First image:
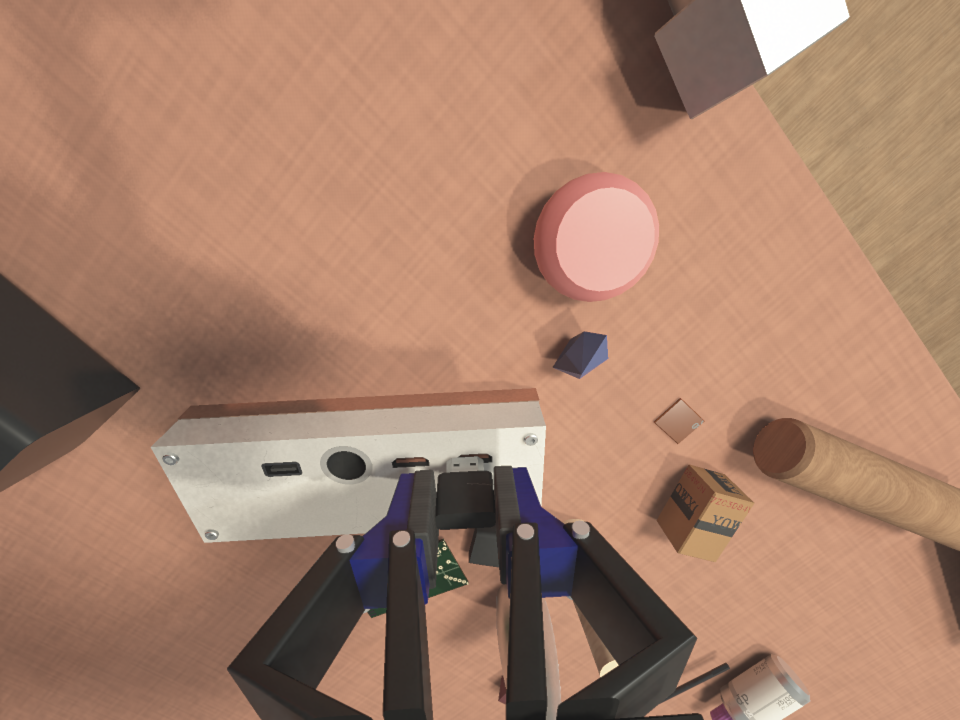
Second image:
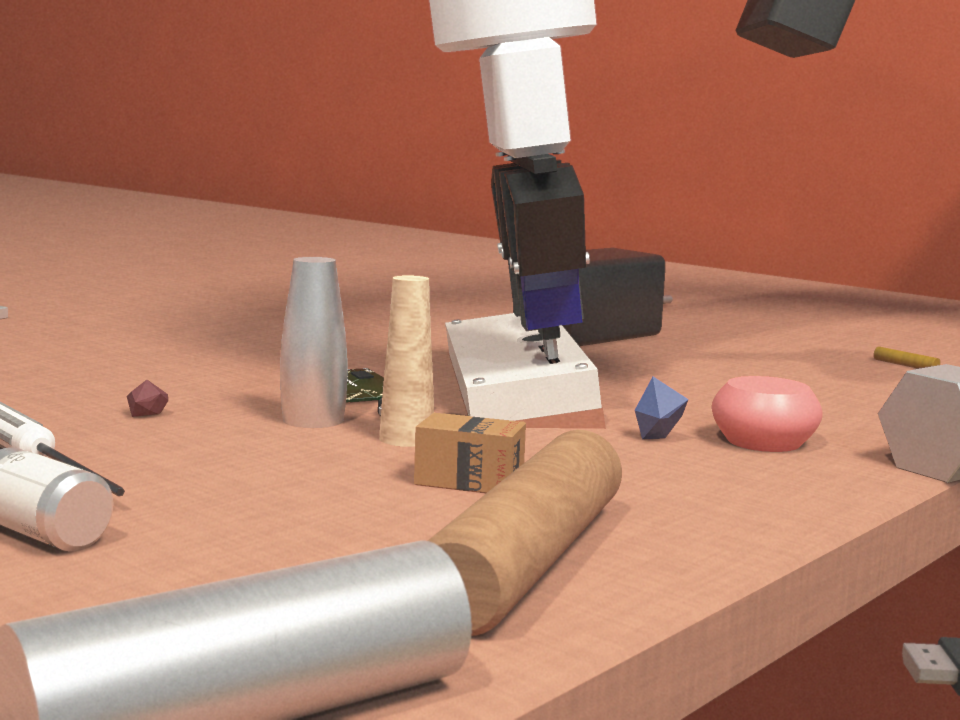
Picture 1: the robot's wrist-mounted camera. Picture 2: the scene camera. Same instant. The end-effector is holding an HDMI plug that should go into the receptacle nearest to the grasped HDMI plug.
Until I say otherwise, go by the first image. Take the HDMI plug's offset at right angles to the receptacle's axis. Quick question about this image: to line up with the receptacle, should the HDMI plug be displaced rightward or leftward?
It should be displaced rightward.
